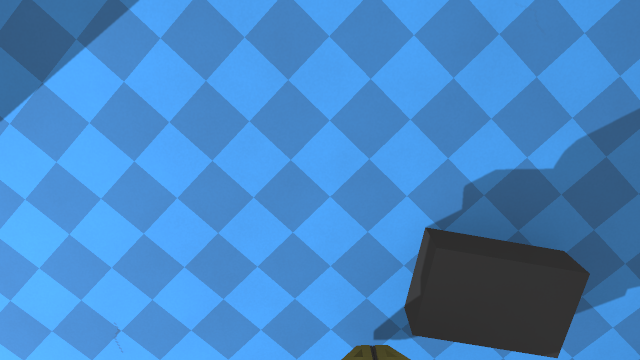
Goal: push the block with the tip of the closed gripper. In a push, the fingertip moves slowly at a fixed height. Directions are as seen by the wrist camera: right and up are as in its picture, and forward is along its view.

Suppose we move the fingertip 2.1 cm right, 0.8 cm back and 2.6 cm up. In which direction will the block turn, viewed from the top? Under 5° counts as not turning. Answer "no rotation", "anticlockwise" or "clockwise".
clockwise

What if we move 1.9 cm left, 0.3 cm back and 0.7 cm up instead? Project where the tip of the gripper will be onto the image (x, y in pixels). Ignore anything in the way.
(321, 331)
